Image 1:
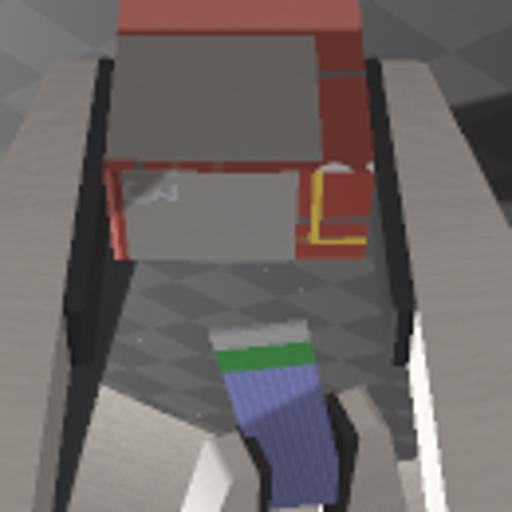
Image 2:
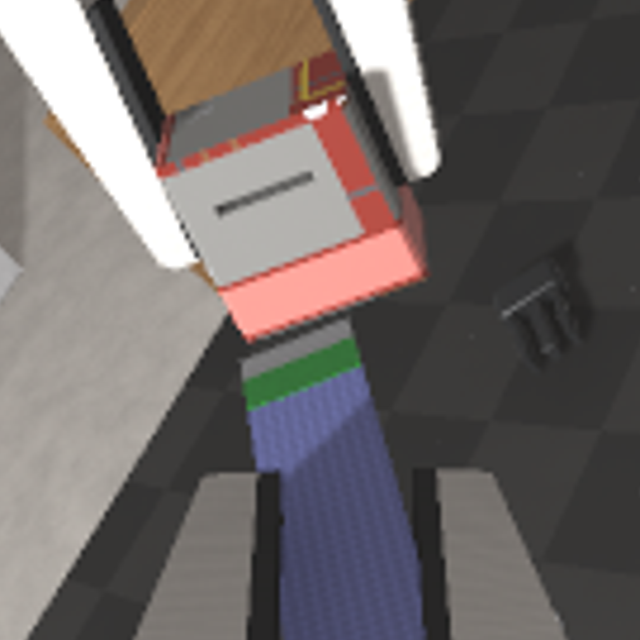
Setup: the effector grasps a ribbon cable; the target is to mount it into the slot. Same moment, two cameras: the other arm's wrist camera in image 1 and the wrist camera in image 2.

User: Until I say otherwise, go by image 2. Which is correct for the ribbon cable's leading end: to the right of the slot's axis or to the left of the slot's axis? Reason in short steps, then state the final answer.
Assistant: Tip at (295, 342), slot at (265, 194)
Gap along the axis ≈ 30.8 mm
Pushed straight in, it lands at (300, 202)
Its miss has a component of 35.3 px to the right
Scale that way ≈ 8.3 px/mm
Offset = 35.3 / 8.3 = 4.3 mm
Final answer: right

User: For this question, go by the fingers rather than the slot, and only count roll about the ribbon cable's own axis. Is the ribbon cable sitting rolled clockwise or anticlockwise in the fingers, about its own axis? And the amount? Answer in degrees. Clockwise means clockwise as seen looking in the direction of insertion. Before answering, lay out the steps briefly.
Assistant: Across its tip, its midline runs from (241, 364) to (348, 320)
Square in the fingers, that would run from (237, 346) to (352, 338)
So it's rolled about 21° anticlockwise
Final answer: anticlockwise, 21°

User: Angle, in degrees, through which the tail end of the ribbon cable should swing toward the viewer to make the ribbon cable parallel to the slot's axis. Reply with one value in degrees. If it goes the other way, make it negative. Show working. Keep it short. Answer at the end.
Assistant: Tip at (295, 342)
30 mm back along its center line: (330, 503)
If it were straight, that would be at (287, 528)
The difference has a component of 24.2 px toward the viewer
At about 8.71 px/mm, that's 24.2 / 8.71 = 2.8 mm
Its tail end leans asin(2.8 / 30) = 5° that way, so its tip points away from the viewer
Final answer: -5

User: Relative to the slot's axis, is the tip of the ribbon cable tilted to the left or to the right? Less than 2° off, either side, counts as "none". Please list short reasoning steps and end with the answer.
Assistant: Tip at (295, 342)
30 mm back along its center line: (330, 503)
If it were straight, that would be at (287, 528)
The difference has a component of 41.1 px to the right
At about 11.53 px/mm, that's 41.1 / 11.53 = 3.6 mm
Its tail end leans asin(3.6 / 30) = 7° that way, so its tip points to the left
Final answer: left

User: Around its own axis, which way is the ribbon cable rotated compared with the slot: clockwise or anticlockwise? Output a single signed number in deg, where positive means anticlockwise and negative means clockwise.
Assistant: -2

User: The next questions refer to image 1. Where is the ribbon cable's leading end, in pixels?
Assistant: (257, 327)

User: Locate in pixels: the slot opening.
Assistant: (227, 203)

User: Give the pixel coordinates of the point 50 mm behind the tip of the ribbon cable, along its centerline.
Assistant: (304, 490)

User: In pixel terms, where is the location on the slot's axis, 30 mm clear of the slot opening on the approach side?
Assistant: (229, 342)

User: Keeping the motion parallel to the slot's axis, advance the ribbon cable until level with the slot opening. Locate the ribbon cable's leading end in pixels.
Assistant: (260, 183)

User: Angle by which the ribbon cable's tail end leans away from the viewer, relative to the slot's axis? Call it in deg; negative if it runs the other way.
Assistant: -2

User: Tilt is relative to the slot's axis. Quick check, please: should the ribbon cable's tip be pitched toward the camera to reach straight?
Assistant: Yes

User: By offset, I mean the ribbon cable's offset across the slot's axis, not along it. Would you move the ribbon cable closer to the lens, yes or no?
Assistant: Yes
